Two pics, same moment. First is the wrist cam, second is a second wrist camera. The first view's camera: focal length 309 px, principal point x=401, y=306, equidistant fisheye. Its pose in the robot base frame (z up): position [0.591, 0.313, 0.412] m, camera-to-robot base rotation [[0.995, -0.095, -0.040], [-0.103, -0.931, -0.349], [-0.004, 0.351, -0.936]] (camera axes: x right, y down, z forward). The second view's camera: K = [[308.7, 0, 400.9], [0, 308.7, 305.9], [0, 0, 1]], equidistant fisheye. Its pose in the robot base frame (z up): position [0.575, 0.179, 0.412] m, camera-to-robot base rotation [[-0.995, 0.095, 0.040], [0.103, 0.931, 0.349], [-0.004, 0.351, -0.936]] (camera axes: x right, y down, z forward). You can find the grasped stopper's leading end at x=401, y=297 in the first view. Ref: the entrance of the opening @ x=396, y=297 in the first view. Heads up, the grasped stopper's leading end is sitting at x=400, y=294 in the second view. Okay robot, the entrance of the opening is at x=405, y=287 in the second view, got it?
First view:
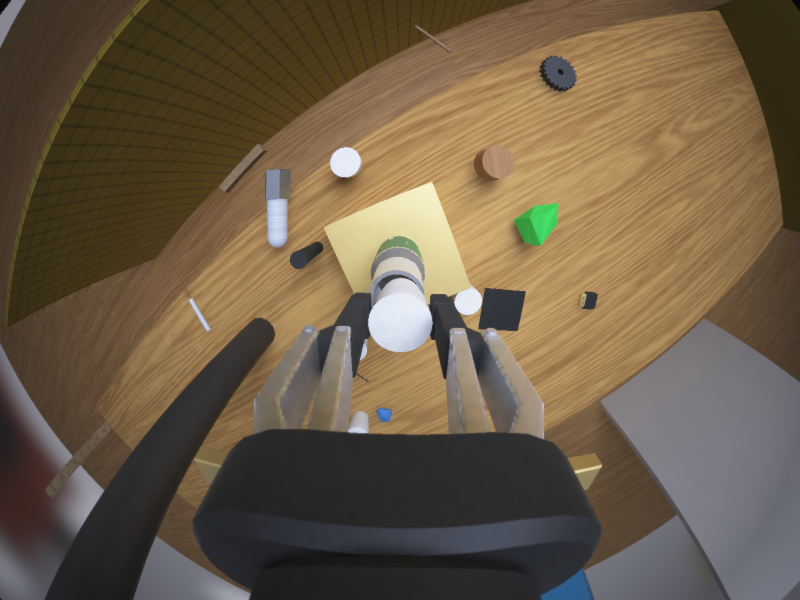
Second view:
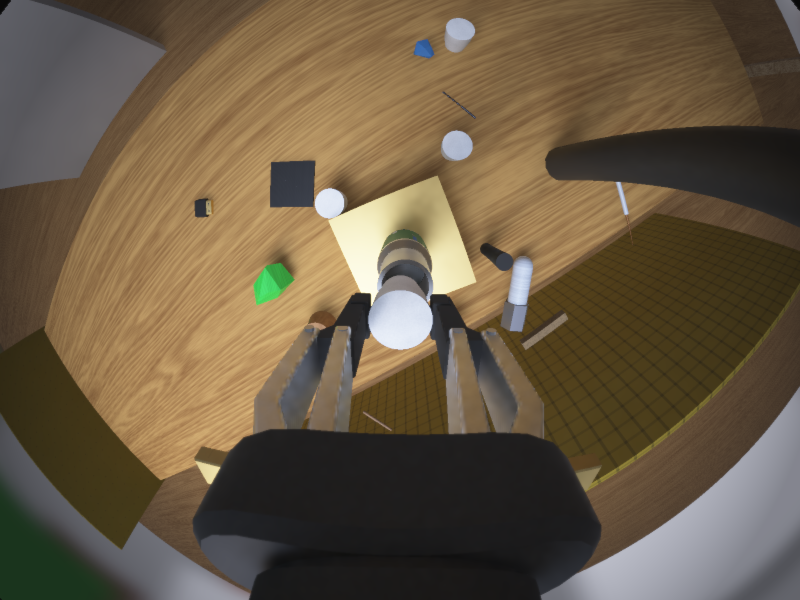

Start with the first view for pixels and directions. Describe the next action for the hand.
Shift the grasped stopper 3.2 mm left and 2.9 mm away from the camera. Then push it straight in.
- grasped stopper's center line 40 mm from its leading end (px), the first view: x=400, y=319
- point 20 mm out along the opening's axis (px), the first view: x=396, y=307
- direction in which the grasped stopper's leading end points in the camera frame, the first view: [0.01, -0.35, 0.94]
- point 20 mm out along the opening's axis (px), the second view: x=405, y=296
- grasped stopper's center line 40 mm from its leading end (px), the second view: x=400, y=316
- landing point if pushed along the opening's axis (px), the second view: x=400, y=290
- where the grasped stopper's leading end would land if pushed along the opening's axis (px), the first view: x=401, y=293
